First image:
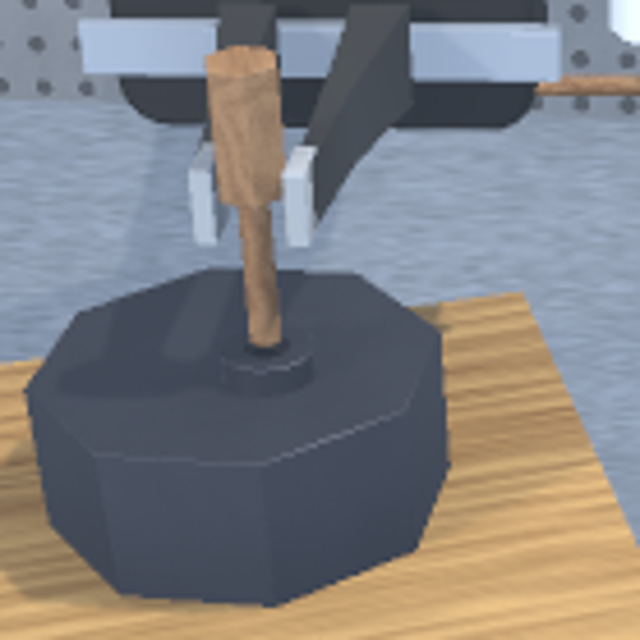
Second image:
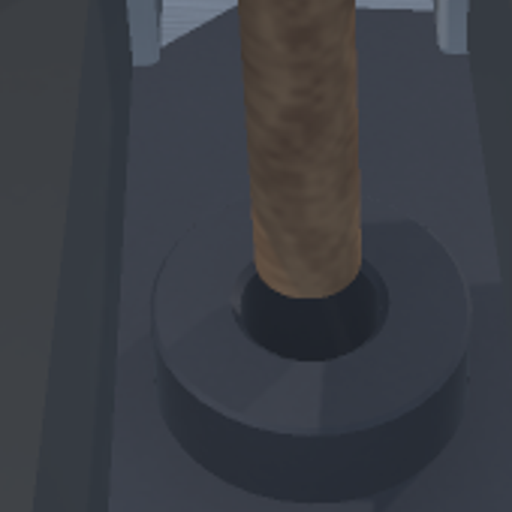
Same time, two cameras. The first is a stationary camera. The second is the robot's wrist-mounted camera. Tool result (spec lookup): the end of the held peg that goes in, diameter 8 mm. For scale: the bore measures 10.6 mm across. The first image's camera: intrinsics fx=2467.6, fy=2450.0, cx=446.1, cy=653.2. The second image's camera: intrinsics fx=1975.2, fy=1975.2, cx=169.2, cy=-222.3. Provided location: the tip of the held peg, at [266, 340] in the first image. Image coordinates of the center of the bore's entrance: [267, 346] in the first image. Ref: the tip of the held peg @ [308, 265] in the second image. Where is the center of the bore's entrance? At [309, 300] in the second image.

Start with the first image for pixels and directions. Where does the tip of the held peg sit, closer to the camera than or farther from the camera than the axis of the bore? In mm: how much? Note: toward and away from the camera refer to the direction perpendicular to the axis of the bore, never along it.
Closer, 1.1 mm
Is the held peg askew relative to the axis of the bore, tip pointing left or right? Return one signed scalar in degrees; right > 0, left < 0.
-1
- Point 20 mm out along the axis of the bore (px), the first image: [259, 277]
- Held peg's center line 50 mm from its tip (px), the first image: [249, 160]
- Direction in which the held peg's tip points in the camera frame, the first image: [0.04, 0.81, 0.59]
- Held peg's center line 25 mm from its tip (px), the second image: [296, 7]
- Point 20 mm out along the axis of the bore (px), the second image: [307, 101]
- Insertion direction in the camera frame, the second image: [0.05, 0.84, 0.54]
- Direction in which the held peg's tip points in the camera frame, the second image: [0.07, 0.84, 0.54]
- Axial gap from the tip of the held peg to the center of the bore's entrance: 2.5 mm
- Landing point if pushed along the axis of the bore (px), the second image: [308, 288]
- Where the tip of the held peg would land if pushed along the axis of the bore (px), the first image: [267, 349]
